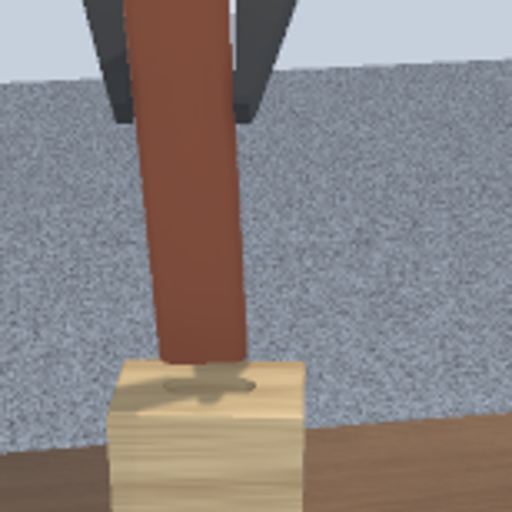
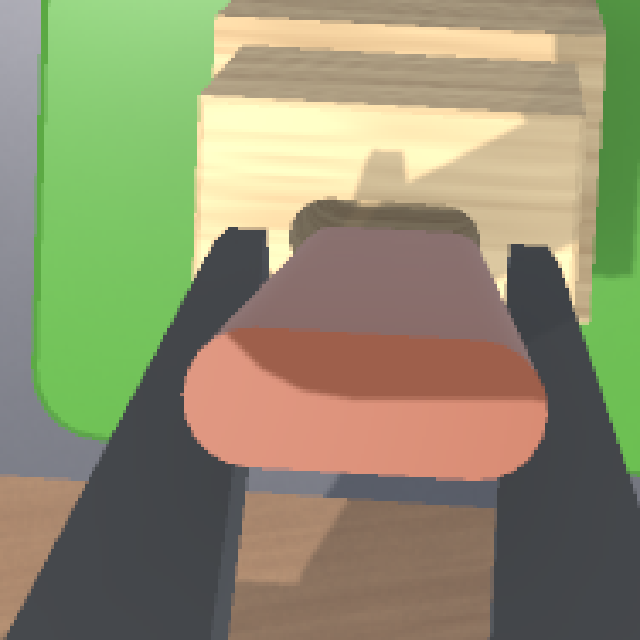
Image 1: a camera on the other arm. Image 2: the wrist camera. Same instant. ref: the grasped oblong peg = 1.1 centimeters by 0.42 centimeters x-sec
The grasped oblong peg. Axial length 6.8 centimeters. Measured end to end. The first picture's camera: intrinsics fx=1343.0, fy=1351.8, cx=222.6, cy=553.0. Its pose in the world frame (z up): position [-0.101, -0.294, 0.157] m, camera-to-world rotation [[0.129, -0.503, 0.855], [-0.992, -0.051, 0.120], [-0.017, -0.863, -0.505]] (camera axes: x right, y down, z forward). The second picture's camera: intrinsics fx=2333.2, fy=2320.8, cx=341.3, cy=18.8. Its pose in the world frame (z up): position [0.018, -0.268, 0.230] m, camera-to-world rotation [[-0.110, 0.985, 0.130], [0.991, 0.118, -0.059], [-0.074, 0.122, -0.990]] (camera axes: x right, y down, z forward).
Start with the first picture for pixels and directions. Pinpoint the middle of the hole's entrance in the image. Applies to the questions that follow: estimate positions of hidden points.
(209, 385)

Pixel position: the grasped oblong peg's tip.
(203, 354)

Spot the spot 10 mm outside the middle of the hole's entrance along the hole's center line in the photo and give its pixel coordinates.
(207, 307)

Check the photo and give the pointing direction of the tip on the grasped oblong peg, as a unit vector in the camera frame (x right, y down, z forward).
[0.06, 0.77, 0.64]

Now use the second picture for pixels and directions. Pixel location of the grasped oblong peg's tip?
(392, 265)

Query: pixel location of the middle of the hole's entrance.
(384, 241)

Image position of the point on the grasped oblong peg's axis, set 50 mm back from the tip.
(375, 347)

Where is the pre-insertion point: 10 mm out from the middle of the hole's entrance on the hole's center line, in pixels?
(374, 279)

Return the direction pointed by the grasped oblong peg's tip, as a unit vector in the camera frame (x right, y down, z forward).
[0.03, 0.04, 1.00]

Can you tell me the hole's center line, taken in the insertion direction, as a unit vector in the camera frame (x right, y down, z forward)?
[0.07, -0.12, 0.99]

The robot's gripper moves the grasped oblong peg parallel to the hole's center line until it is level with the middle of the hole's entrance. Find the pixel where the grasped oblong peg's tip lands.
(395, 250)

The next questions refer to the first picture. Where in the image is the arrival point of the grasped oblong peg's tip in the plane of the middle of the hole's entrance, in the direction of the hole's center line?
(204, 383)

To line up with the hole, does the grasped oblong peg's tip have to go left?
No

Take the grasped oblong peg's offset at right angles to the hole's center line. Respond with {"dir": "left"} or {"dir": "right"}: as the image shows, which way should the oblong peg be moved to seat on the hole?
{"dir": "right"}

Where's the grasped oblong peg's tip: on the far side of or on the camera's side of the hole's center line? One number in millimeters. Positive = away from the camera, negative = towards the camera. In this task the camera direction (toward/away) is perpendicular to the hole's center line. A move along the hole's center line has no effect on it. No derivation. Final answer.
1

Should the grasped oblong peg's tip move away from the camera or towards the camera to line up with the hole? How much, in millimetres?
Towards, 1 mm

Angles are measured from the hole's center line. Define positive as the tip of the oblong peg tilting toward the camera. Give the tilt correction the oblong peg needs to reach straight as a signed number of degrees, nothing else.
9

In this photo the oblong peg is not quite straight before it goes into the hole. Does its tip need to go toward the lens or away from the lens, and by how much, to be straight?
Toward the lens, 9°

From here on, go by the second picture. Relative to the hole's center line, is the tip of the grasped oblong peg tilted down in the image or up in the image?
Down
